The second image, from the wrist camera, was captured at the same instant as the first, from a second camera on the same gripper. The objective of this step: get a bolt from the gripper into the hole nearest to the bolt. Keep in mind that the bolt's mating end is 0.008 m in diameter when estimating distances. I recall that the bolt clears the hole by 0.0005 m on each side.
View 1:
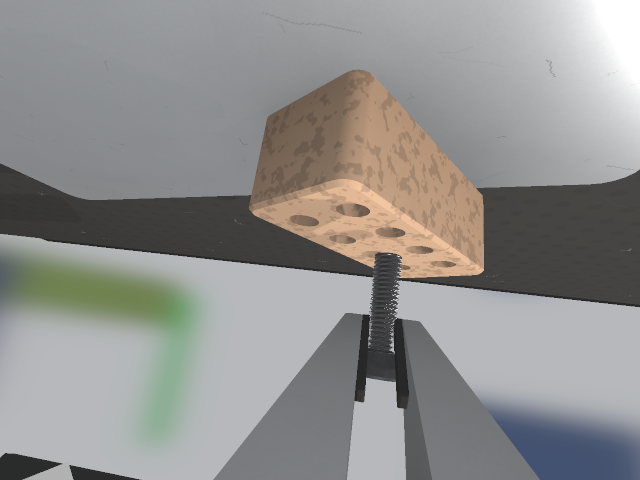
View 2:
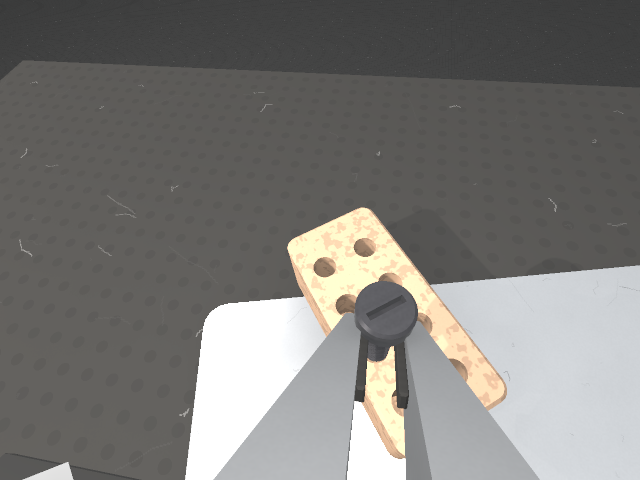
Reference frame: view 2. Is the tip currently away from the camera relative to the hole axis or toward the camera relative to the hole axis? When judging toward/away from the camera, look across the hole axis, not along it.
Toward
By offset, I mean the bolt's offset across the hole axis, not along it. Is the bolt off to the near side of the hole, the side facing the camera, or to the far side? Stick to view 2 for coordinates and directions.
near
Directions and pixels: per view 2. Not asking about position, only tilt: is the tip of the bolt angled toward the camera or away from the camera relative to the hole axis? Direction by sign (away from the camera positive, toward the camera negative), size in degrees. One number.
-2
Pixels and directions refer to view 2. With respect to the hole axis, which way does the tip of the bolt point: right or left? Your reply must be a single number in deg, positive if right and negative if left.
-1
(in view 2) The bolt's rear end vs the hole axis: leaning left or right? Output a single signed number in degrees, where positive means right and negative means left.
1
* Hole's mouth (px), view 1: (389, 232)
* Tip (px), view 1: (388, 255)
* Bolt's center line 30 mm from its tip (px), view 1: (378, 365)
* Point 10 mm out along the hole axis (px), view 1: (387, 264)
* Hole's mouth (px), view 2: (374, 349)
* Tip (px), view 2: (375, 349)
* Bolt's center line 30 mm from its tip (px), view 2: (385, 312)
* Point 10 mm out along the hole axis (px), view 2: (376, 340)
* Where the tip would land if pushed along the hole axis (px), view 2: (374, 356)
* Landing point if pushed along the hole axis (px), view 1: (390, 230)
